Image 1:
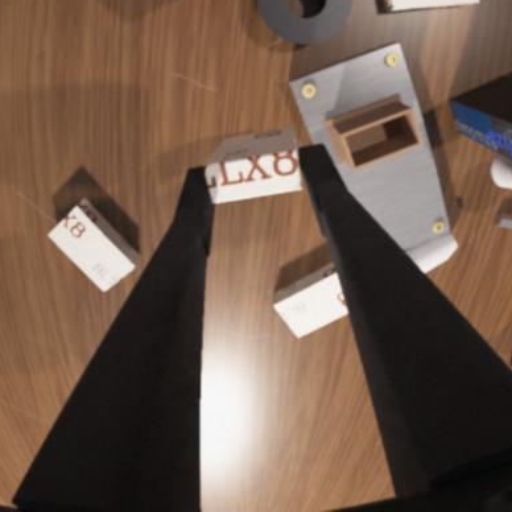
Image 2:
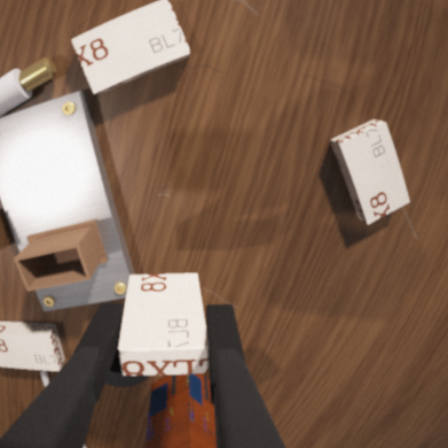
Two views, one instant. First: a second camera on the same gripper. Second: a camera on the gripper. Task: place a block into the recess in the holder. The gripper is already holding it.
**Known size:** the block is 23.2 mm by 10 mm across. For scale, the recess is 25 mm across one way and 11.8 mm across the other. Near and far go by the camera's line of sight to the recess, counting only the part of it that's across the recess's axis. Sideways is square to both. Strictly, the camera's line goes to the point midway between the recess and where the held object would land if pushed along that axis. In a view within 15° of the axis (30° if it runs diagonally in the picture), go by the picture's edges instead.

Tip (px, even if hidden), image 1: (261, 147)
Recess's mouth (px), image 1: (382, 139)
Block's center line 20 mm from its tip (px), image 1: (257, 160)
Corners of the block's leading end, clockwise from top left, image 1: (226, 139), (292, 128), (296, 154), (232, 165)
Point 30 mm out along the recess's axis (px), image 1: (411, 164)
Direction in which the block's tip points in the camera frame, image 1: [0.04, -0.31, 0.95]
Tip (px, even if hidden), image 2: (164, 285)
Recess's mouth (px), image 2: (51, 268)
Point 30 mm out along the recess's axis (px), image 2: (19, 312)
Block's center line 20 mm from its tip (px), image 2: (164, 320)
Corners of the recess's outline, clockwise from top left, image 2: (17, 260), (76, 247), (86, 277), (28, 288)
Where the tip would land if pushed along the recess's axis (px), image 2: (164, 282)
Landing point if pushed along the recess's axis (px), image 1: (261, 145)
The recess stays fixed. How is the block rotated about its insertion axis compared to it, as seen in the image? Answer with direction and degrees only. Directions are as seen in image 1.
clockwise 12 degrees
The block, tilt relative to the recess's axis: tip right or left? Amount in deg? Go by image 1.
1 deg right
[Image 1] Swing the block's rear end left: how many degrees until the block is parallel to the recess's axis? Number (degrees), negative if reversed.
-1
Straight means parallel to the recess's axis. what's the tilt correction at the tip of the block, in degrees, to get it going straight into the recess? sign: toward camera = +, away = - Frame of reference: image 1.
+4°
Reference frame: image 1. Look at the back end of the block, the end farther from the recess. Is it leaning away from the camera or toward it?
Toward it
